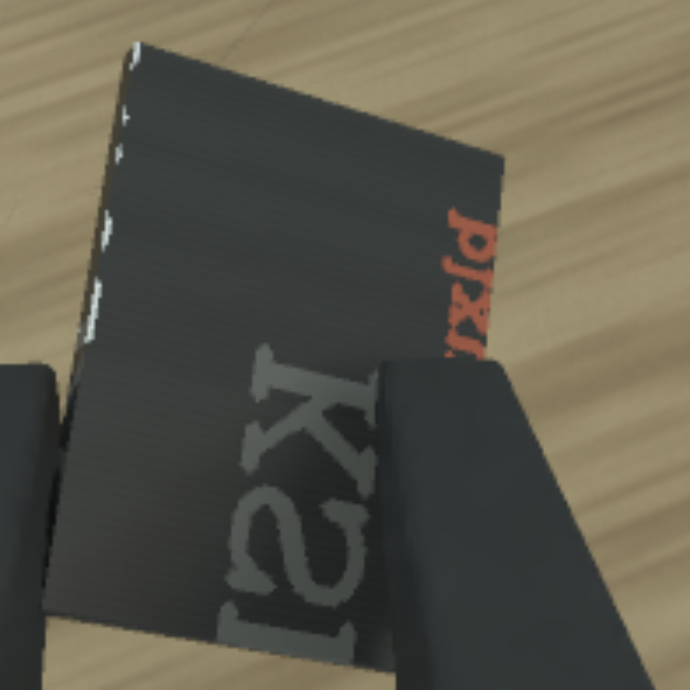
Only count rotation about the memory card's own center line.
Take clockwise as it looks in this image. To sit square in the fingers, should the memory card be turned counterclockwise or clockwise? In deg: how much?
counterclockwise, 23°
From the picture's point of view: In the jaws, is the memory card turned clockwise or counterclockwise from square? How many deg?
clockwise, 23°
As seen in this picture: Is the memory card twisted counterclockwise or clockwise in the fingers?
clockwise
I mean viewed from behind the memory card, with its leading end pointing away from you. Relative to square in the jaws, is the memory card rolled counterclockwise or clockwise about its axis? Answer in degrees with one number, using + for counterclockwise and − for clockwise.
-23
